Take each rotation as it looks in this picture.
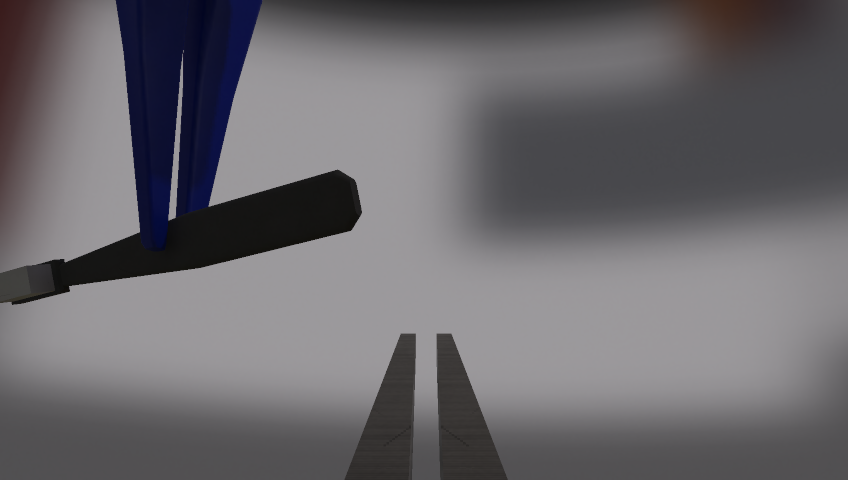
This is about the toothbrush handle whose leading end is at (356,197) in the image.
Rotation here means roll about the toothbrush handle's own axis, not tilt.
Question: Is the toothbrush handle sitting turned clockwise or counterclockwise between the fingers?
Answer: counterclockwise
